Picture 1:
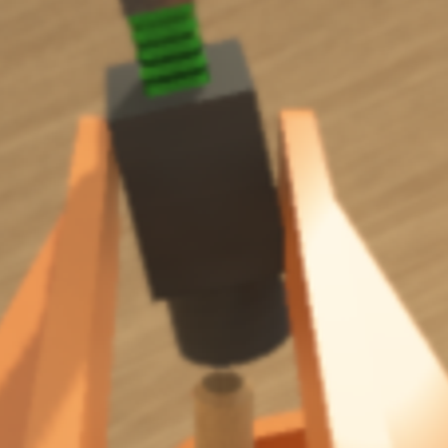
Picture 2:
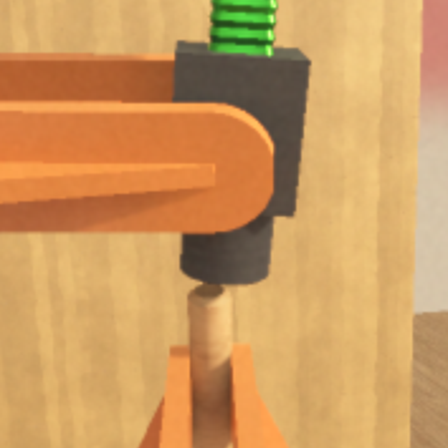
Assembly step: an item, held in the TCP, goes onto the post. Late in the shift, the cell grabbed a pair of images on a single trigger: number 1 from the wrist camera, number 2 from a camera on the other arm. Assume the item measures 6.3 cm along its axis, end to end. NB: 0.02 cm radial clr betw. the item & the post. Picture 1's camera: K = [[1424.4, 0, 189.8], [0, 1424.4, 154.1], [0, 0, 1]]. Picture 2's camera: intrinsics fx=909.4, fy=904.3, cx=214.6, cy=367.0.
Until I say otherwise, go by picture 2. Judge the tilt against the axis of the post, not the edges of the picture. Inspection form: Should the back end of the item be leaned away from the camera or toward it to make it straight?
The back end should be leaned 10.1° toward the camera.
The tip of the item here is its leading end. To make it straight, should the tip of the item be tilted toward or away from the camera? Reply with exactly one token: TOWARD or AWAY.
AWAY
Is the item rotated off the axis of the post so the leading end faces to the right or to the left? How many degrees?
Left, 4.5 deg
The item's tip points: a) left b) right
a
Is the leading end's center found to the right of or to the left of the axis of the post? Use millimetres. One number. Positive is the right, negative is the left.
+2.5
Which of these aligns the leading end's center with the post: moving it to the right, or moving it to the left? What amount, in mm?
Left, 2.5 mm
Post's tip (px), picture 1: (222, 382)
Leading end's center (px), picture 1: (235, 337)
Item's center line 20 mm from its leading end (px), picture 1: (200, 185)
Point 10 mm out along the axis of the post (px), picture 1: (221, 310)
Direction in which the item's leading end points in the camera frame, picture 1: [0.21, 0.90, 0.37]
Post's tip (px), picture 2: (208, 290)
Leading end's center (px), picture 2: (224, 271)
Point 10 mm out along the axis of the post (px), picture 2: (207, 235)
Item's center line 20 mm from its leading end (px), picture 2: (233, 143)
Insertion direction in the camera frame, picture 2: [0.01, 0.81, 0.58]
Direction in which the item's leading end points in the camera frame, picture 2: [-0.06, 0.90, 0.43]
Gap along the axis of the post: 4.5 mm
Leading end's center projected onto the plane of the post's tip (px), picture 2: (224, 295)
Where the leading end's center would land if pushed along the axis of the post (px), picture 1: (236, 368)
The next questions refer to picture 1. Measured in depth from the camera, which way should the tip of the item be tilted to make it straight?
Away from the camera
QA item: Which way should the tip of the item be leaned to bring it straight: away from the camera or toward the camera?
The tip should be leaned 3.8° away from the camera.
